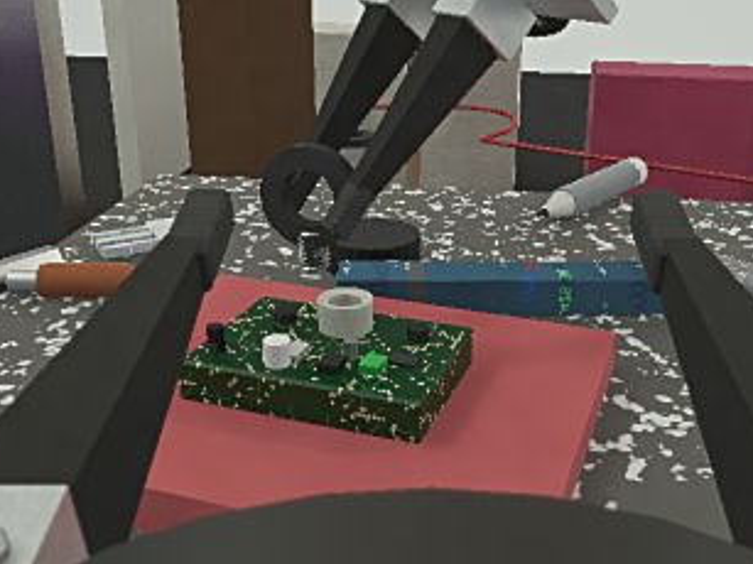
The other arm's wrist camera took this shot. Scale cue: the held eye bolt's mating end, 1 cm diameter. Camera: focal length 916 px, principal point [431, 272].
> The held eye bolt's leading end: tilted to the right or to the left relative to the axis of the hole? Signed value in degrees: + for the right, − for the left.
1
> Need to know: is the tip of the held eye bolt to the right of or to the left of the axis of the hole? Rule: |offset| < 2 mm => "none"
Left
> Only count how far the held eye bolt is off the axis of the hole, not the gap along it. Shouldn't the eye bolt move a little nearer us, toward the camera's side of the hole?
Yes
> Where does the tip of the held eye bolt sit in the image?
[314, 265]
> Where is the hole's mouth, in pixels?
[345, 298]
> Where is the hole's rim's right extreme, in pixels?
[362, 297]
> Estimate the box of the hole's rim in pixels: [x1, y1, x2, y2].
[328, 291, 362, 305]
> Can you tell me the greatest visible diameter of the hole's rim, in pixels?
34 px
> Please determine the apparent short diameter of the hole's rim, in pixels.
13 px
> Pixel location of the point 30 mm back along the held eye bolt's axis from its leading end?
[310, 174]
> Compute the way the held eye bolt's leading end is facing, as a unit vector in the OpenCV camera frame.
[0.00, 0.94, 0.33]
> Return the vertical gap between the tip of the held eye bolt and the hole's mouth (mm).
5.7 mm
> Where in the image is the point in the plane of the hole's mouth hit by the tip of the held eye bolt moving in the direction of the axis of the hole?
[314, 282]
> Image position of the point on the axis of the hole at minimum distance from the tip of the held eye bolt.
[344, 281]
